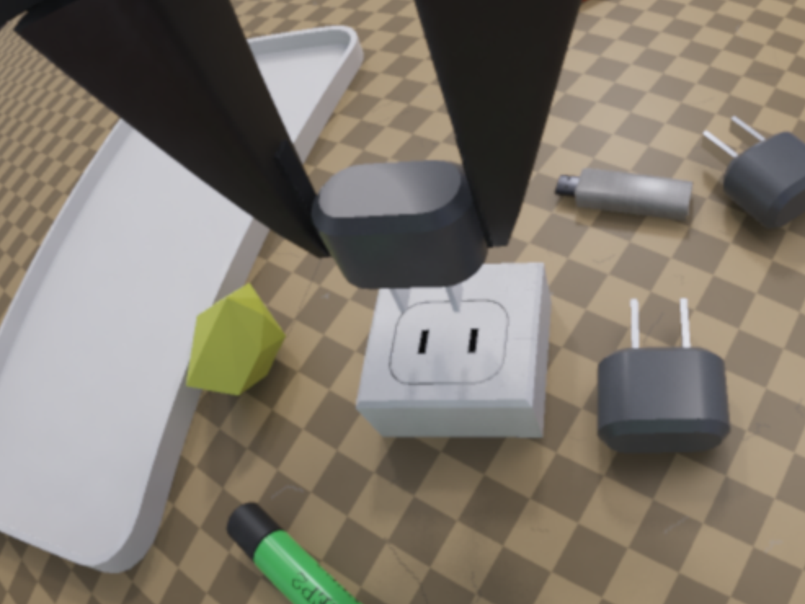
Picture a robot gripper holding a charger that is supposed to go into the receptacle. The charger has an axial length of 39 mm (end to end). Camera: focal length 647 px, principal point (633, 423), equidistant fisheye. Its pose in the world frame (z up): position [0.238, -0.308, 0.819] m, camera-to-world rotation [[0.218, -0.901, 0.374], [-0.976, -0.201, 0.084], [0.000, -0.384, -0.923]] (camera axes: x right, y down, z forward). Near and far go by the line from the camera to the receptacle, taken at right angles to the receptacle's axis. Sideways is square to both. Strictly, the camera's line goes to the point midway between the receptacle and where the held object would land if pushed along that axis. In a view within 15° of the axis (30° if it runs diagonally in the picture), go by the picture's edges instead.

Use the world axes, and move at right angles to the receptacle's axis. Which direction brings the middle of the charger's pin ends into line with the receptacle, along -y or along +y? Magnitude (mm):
1.9 mm -y

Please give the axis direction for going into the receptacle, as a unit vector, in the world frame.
[0.00, 0.00, -1.00]

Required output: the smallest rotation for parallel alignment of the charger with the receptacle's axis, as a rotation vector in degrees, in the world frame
[-3, 0, 0]

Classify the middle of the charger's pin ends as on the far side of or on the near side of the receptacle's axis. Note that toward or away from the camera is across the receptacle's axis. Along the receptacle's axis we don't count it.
Far side

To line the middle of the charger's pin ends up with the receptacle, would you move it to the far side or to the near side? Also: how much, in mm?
3.6 mm to the near side

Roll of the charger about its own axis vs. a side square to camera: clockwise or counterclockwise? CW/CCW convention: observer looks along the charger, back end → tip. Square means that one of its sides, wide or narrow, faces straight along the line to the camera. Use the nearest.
Clockwise

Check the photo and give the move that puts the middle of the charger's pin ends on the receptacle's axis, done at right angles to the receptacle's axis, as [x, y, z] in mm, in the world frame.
[-3.1, -1.9, 0.0]

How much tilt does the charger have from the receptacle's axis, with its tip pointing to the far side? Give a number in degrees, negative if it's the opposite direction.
1.9

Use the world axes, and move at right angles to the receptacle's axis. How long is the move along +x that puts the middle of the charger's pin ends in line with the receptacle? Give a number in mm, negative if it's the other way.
-3.1

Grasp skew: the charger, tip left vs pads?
Yes
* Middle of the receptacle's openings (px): (448, 341)
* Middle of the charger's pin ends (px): (432, 301)
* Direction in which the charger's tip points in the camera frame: [-0.05, 0.37, 0.93]
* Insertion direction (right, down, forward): [0.00, 0.38, 0.92]
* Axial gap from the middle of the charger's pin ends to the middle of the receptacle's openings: 12.2 mm
